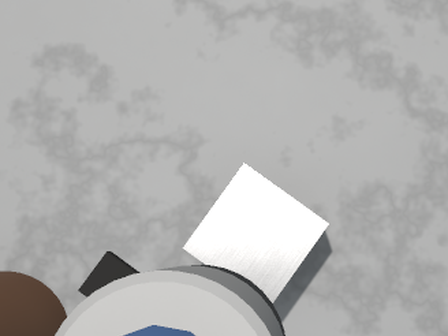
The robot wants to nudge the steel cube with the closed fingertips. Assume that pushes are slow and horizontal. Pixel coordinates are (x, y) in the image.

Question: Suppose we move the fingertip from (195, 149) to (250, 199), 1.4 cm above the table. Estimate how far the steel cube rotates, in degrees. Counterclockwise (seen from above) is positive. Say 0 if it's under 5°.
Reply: -12
